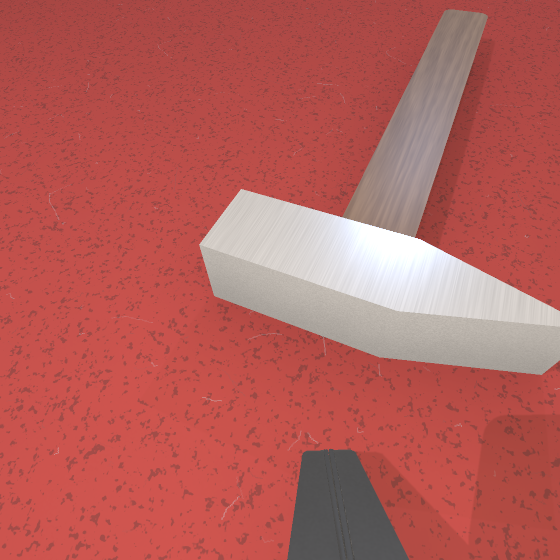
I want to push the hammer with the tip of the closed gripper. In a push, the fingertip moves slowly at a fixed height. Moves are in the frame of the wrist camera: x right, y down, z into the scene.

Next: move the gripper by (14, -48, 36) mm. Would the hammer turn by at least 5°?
No
